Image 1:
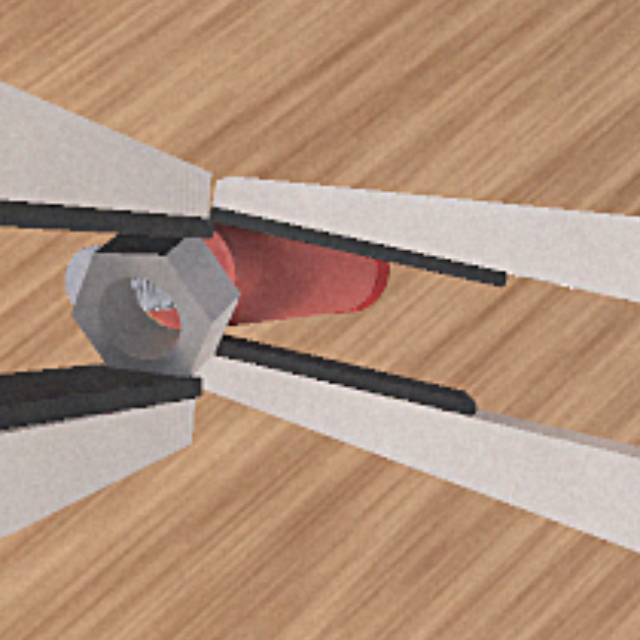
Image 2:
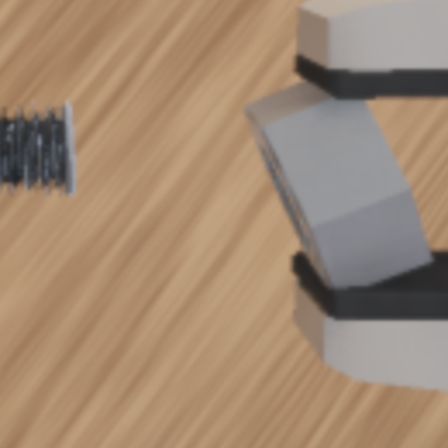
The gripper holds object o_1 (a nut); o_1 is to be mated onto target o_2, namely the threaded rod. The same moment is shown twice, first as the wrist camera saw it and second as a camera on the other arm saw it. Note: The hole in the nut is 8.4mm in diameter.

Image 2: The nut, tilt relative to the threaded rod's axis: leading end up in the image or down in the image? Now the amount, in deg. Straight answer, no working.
Down, 21°
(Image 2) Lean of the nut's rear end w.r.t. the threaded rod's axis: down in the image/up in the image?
Up
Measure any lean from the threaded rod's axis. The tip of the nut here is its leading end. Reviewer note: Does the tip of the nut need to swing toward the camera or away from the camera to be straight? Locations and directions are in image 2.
The tip needs to swing 6° toward the camera.
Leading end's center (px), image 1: (171, 289)
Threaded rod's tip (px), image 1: (93, 280)
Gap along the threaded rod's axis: 13.5 mm
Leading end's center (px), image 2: (285, 199)
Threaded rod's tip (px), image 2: (72, 149)
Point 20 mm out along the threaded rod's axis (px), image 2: (329, 140)
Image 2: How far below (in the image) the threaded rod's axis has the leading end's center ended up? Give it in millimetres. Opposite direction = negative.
+4.3
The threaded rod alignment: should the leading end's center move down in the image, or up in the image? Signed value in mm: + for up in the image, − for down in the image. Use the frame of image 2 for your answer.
+4.3
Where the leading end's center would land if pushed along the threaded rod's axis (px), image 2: (86, 205)
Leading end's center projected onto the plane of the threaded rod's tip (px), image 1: (231, 285)
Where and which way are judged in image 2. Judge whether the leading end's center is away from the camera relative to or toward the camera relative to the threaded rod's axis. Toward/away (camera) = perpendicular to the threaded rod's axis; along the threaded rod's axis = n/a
Toward
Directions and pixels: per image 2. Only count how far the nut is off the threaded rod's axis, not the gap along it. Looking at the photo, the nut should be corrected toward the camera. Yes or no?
No
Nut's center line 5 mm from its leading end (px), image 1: (148, 310)
